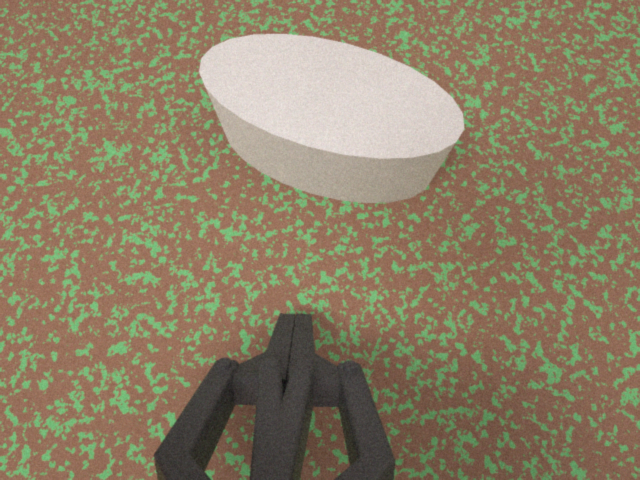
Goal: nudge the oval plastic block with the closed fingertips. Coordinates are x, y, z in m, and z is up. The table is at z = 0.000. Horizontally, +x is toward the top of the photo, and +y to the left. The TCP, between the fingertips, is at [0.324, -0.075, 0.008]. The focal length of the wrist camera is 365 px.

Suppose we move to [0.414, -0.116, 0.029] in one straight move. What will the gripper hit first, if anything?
The oval plastic block

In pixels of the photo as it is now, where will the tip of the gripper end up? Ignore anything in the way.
[390, 112]

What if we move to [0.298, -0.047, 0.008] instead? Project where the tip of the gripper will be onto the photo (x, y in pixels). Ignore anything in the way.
[226, 389]
